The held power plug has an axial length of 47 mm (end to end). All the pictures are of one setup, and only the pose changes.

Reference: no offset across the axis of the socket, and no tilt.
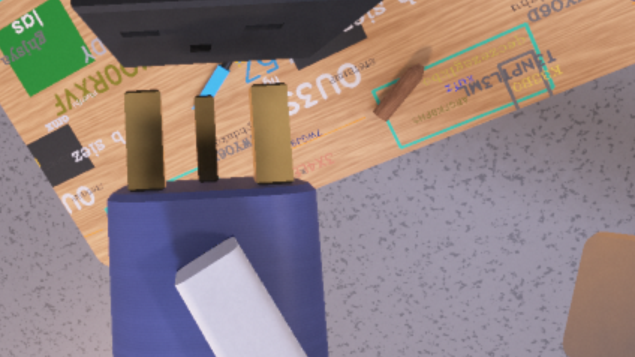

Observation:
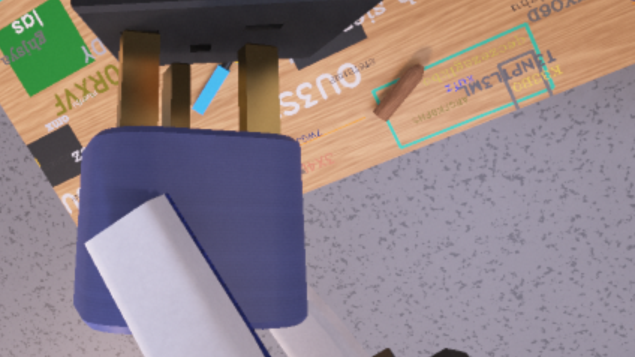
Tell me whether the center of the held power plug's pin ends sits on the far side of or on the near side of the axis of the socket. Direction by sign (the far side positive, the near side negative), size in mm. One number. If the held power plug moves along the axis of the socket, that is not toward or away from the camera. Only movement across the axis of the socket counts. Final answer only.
-0.3
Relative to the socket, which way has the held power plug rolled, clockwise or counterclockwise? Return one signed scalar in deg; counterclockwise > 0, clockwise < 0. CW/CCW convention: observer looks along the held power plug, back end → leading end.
-17
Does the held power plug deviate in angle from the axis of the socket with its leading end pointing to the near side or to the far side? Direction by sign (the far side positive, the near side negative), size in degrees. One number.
9
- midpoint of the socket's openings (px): (201, 41)
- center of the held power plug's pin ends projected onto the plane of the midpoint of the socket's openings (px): (185, 41)
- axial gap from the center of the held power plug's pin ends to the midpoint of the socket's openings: 2.9 mm
